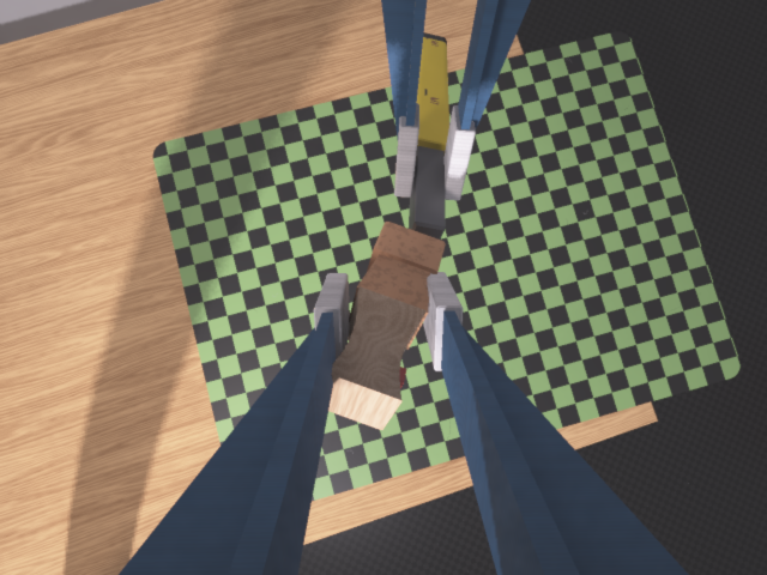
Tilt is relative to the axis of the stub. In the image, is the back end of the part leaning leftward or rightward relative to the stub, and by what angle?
Leftward, 12°
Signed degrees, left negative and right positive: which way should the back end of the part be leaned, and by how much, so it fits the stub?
+12°
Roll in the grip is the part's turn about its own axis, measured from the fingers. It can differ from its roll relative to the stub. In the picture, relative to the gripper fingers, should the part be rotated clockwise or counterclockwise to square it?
It should be rotated counterclockwise.
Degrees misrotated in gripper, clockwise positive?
+12°
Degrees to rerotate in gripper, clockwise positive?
-12°
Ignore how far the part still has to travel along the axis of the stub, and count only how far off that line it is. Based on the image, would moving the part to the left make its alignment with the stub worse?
Yes
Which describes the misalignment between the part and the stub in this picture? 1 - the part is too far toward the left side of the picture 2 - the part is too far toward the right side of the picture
1
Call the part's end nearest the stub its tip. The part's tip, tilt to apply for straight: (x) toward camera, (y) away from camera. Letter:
x
